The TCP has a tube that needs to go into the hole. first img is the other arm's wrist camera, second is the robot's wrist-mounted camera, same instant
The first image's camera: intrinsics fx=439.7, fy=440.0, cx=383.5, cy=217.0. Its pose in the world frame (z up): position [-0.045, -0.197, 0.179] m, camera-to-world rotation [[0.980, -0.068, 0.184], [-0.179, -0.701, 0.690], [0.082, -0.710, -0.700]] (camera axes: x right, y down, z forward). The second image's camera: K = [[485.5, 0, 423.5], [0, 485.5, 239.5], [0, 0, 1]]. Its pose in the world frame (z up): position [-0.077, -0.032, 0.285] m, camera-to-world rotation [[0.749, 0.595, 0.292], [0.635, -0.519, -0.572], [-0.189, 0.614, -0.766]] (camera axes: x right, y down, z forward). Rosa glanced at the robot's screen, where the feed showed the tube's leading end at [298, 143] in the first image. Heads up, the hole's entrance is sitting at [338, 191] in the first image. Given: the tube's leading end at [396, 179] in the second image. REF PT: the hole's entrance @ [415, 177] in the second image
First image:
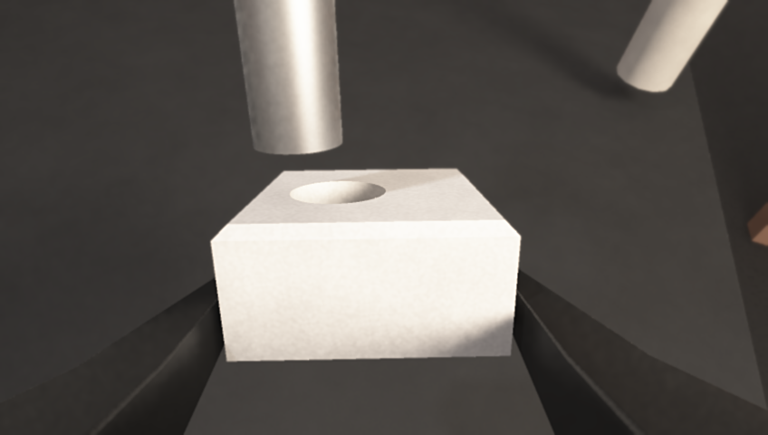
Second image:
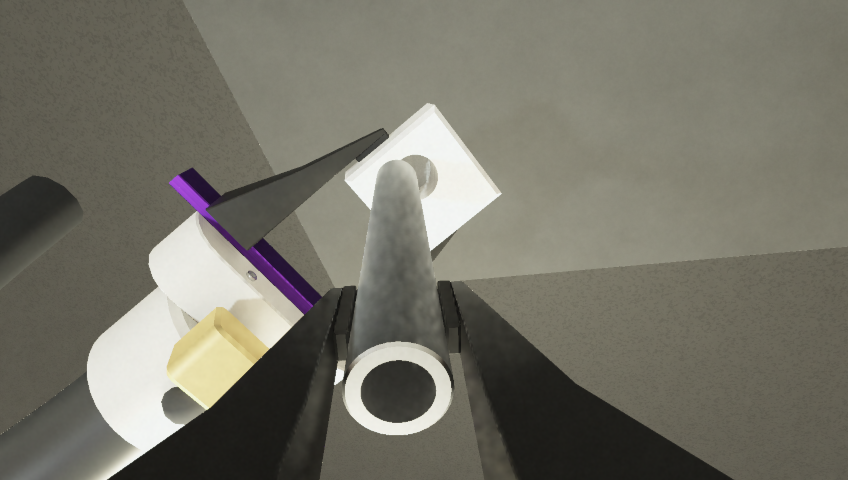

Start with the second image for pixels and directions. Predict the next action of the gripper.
Tilt the tube's back end 5° right and 3° up in the image, pivoting on its leading end. Shift the tube 8.2 mm right and 1.2 mm down in the image. Then slide it straight in.

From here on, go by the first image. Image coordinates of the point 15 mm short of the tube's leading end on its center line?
[290, 53]

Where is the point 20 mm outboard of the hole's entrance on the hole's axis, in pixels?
[333, 84]

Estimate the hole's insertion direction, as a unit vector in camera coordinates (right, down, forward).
[0.01, 0.96, 0.29]

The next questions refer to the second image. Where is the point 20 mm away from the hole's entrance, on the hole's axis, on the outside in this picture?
[421, 187]

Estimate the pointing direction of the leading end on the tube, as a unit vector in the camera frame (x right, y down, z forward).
[-0.05, -0.35, 0.94]

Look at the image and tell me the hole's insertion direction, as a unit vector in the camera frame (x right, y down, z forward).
[-0.13, -0.30, 0.95]

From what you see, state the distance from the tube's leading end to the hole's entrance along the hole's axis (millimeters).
10.2

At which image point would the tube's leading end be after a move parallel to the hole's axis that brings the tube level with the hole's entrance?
[394, 175]

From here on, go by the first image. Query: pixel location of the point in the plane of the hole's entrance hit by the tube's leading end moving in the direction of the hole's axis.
[302, 199]

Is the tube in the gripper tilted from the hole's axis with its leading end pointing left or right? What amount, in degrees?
1° right
